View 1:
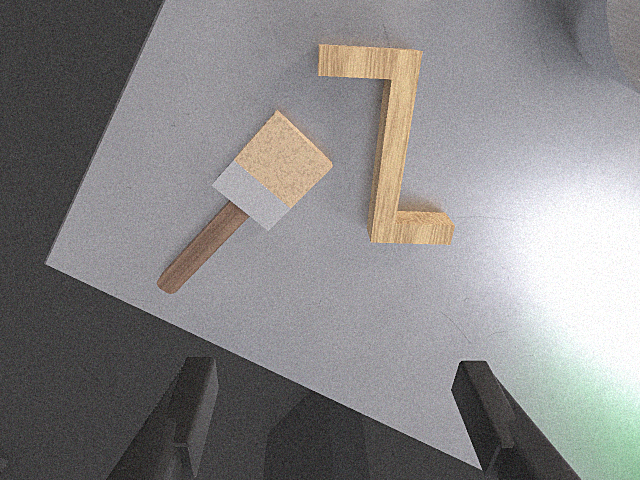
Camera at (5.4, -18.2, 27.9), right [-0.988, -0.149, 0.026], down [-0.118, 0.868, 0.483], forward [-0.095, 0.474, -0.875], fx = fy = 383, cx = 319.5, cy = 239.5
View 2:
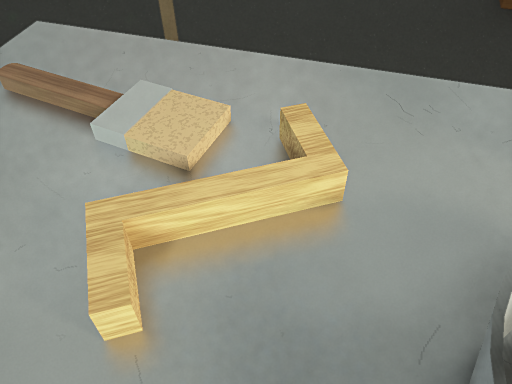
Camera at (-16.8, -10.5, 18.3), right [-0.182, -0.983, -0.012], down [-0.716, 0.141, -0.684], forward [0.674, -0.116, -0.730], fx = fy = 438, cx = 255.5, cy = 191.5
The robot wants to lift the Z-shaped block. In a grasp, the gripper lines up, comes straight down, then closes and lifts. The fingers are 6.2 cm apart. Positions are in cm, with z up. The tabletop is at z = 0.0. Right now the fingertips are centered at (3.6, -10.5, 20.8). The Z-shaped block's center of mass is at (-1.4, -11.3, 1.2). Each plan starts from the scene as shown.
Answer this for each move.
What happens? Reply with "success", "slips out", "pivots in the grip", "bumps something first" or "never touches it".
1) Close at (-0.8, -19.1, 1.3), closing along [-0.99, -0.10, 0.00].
never touches it
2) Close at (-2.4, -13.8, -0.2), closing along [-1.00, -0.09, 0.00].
bumps something first
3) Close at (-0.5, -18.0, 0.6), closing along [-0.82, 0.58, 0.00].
slips out
